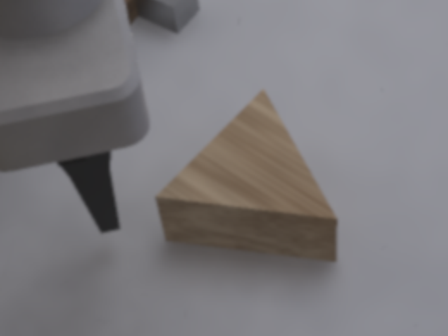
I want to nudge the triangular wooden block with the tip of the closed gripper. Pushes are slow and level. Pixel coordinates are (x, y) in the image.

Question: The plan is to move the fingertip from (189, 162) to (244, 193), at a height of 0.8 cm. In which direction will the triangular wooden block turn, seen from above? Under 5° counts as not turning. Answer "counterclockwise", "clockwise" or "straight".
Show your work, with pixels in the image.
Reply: In the image, it goes mostly right.
The center of mass is at (254, 189). Projected to the push's height, it's at (255, 202).
The push's line passes through the center of mass.
Pushing right, through the center of mass, slides it with almost no turn.
Answer: straight
